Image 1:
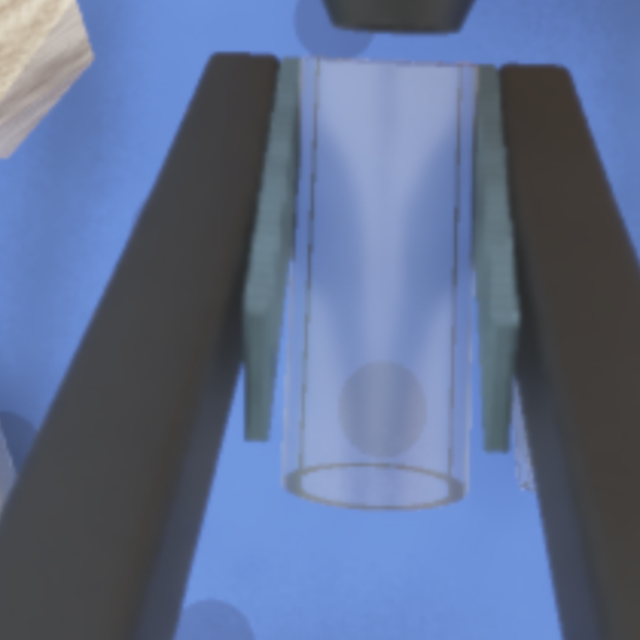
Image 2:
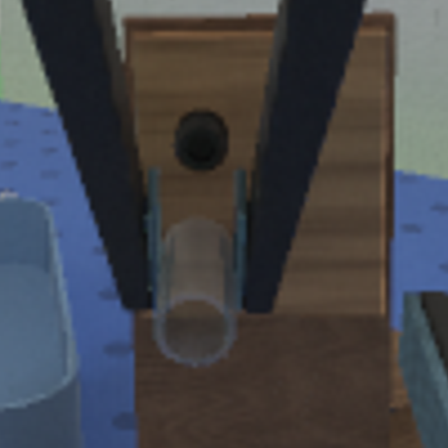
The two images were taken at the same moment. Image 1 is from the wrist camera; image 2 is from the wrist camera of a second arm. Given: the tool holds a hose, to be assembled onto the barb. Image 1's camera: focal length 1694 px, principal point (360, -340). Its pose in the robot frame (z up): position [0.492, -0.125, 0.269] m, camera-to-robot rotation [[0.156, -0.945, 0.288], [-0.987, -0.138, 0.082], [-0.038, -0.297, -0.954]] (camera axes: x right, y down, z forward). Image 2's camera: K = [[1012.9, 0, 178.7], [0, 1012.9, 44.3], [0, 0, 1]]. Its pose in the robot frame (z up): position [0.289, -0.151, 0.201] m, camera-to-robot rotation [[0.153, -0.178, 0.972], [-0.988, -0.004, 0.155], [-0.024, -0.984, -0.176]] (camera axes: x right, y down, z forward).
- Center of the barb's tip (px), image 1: (396, 28)
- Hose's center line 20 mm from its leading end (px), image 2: (196, 292)
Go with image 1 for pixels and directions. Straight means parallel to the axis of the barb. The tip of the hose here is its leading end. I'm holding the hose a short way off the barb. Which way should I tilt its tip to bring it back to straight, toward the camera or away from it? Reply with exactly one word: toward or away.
away
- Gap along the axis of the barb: 0.7 mm
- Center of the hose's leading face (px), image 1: (389, 60)
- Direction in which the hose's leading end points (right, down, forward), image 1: [0.04, -0.97, 0.22]
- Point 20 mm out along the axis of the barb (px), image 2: (199, 177)
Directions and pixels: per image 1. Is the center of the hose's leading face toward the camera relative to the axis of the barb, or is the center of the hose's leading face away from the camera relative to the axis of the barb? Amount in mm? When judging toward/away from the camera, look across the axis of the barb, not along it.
22.9 mm away
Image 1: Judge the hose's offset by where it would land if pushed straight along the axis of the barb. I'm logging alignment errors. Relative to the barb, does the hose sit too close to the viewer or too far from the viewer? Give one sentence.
It sits too far from the viewer.
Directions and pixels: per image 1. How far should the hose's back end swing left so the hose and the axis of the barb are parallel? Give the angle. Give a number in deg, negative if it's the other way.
0
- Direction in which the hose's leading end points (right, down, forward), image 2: [0.04, -0.25, 0.97]
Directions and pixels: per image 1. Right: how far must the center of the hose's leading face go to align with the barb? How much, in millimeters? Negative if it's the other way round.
0.5
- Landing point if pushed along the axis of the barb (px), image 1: (389, 51)
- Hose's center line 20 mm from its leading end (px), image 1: (381, 299)
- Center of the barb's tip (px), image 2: (200, 149)
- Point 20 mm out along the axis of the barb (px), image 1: (386, 312)
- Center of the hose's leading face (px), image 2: (198, 248)
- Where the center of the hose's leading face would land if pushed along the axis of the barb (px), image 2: (198, 247)
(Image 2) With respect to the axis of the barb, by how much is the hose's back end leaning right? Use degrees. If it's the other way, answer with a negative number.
0
